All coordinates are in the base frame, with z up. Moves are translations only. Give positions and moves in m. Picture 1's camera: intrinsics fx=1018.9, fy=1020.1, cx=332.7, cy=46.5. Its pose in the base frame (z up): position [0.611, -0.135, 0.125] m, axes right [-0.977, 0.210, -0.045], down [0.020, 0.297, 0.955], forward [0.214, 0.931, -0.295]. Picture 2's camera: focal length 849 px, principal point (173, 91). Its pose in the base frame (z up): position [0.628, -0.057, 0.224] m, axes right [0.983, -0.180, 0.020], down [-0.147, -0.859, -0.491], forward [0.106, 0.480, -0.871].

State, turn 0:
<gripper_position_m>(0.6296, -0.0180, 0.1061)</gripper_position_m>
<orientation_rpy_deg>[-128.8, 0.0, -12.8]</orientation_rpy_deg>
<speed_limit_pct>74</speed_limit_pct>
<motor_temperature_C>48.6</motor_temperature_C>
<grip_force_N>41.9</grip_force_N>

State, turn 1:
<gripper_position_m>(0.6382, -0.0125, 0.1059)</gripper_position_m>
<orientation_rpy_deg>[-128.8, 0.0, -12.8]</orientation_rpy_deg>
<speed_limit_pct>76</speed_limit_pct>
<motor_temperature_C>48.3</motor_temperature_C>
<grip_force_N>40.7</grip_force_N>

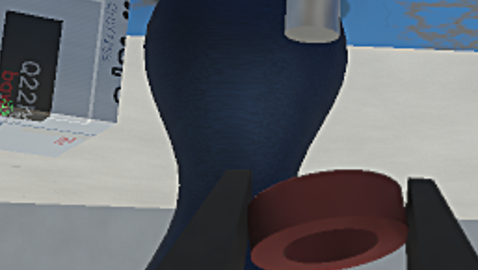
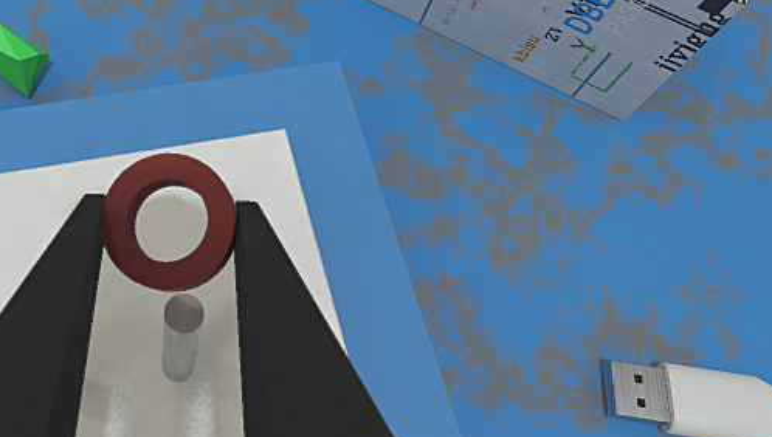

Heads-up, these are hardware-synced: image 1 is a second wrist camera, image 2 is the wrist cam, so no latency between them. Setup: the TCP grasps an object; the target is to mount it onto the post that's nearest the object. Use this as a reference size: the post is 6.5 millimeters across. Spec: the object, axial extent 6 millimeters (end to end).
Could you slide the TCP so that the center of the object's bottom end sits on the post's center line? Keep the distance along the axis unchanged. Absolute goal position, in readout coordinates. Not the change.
(0.6388, -0.0206, 0.1059)
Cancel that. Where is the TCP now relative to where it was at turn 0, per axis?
(0.0086, 0.0055, -0.0002)
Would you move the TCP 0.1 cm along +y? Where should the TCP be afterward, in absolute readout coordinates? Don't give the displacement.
(0.6382, -0.0115, 0.1059)
